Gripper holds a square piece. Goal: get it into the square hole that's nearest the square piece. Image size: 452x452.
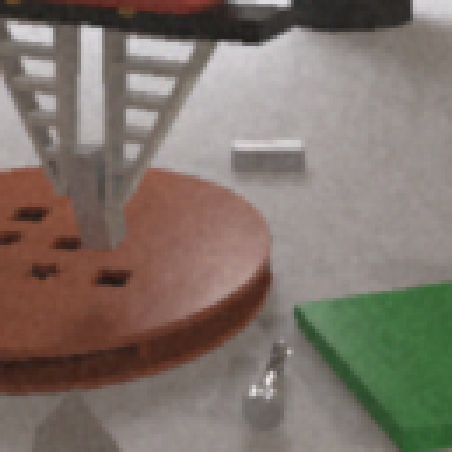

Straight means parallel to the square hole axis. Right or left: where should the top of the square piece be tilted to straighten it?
right
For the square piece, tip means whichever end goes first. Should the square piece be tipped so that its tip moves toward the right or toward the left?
Its tip should move toward the left.
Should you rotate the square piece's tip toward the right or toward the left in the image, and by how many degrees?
Toward the left, 8°
